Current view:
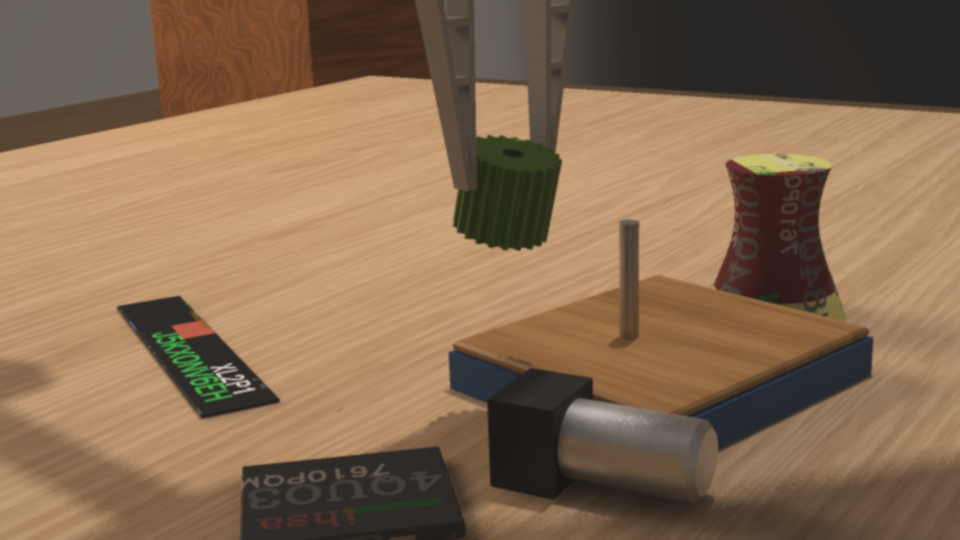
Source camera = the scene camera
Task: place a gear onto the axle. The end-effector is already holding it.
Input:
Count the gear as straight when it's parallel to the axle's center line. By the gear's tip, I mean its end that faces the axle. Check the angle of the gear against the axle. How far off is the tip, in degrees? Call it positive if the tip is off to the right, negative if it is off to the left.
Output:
-11°

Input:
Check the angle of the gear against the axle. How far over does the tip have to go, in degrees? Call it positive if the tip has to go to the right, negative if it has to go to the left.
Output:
+11°

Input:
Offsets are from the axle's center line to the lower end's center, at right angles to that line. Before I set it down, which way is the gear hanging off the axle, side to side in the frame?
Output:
Left

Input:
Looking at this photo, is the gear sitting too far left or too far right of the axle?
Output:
It's sitting too far left.

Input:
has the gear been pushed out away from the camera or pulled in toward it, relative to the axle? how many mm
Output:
pulled in toward the camera, 20 mm

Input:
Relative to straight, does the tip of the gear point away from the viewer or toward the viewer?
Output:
away
